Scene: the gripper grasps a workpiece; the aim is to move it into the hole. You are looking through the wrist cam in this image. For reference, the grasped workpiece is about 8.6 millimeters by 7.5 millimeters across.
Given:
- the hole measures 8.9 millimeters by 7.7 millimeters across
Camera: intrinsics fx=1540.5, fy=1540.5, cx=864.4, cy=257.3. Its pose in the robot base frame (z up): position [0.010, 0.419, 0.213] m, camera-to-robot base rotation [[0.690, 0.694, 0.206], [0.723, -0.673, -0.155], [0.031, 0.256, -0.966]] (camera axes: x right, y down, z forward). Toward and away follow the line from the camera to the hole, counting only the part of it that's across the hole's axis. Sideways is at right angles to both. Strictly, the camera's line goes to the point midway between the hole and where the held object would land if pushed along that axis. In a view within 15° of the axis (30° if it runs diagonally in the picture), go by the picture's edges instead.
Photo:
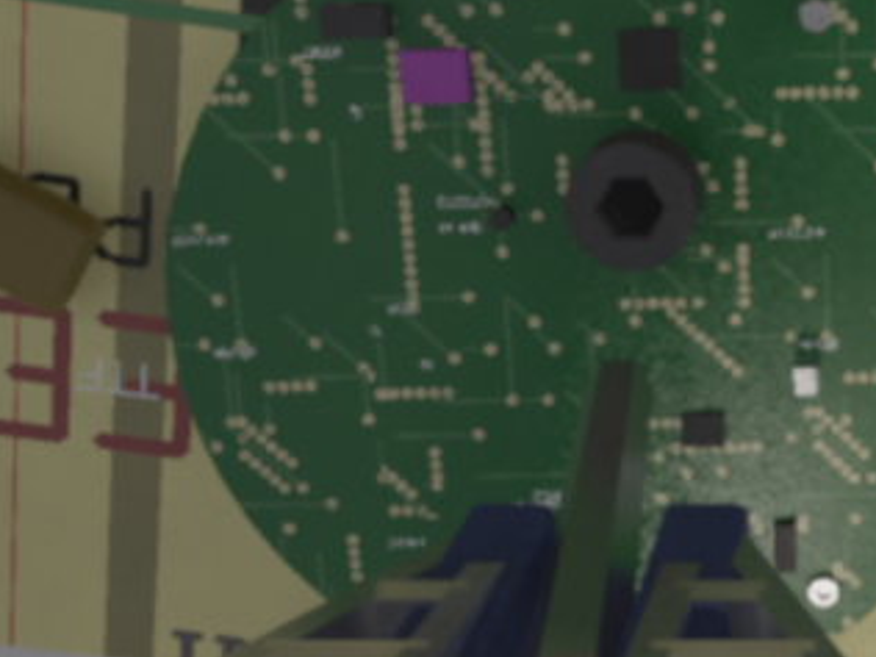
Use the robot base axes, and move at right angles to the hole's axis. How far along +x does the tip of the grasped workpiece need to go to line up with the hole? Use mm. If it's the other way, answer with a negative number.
-14
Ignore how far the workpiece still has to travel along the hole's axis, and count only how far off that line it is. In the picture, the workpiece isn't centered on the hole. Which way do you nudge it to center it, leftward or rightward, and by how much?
Leftward, 8 mm
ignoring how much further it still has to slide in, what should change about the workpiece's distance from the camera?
make it closer
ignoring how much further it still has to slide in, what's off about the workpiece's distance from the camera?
it's too far
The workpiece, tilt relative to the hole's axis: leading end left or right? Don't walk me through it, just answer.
Left
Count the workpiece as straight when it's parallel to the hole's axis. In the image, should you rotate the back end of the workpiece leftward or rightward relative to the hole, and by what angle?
Leftward, 3.2°
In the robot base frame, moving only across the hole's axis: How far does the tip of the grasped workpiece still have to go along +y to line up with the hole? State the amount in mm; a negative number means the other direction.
14
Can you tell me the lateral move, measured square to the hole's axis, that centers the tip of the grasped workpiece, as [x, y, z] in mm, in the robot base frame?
[-14.1, 14.3, 0.0]
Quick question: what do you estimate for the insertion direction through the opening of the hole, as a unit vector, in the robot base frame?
[0.00, 0.00, -1.00]
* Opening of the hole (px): (630, 208)
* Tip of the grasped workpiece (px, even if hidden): (619, 386)
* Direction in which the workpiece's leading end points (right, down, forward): [-0.11, -0.23, 0.97]
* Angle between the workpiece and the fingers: 7.2 deg
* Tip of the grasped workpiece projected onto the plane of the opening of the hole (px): (631, 352)
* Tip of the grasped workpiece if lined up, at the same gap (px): (618, 233)
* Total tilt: 4.6 deg
